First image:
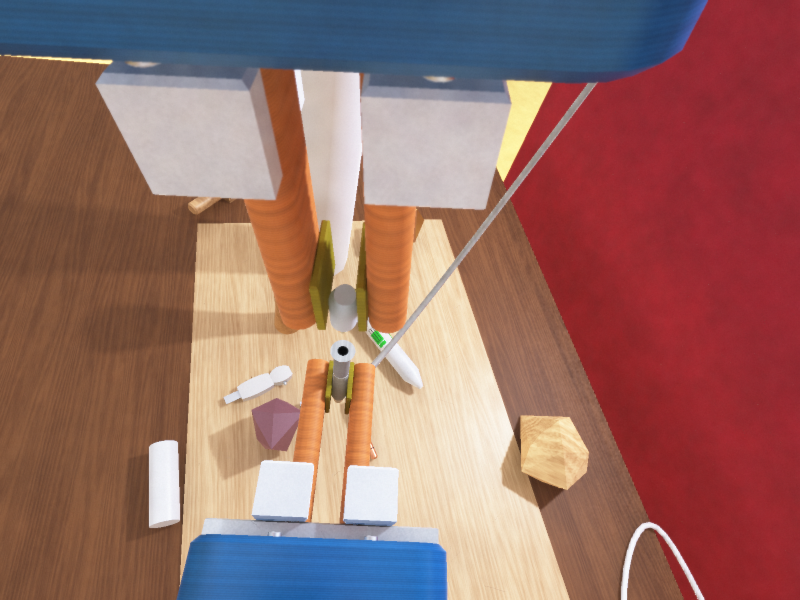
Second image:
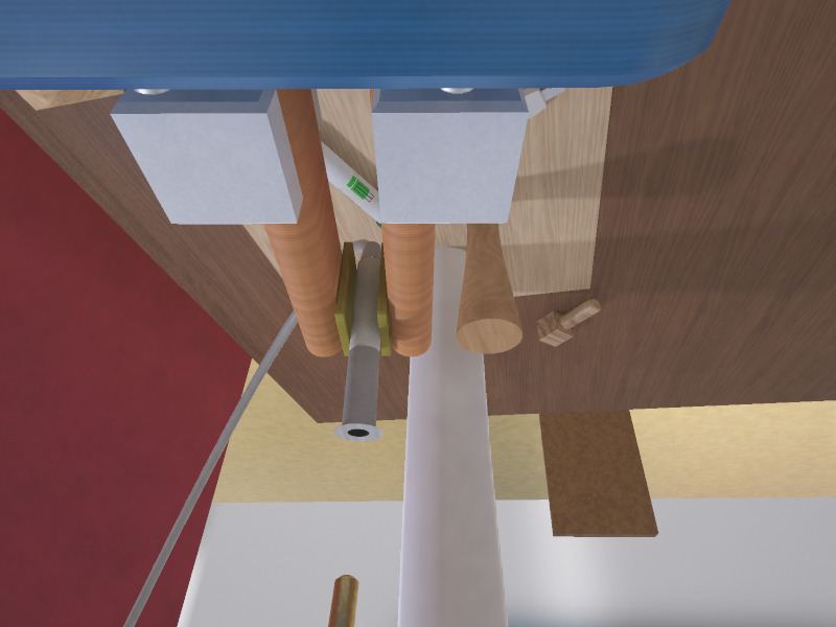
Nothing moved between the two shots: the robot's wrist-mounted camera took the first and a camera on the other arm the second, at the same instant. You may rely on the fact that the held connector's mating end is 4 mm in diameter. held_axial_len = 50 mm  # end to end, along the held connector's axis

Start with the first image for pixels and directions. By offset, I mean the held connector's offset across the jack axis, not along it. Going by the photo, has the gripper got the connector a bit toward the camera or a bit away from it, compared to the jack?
A bit toward the camera, 5.0 mm.
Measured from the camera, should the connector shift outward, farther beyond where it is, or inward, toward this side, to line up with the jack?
Outward
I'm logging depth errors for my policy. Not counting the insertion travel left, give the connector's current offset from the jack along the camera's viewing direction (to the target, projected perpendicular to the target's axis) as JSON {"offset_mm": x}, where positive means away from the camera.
{"offset_mm": -5.0}
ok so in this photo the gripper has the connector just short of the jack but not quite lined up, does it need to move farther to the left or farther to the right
farther to the right
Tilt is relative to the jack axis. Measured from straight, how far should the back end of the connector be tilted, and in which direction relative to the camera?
21°, away from the camera
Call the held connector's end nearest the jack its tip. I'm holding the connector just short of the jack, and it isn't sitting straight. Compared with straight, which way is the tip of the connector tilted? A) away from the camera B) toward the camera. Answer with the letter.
A
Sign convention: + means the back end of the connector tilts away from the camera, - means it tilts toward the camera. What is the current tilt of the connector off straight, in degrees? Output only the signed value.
-21
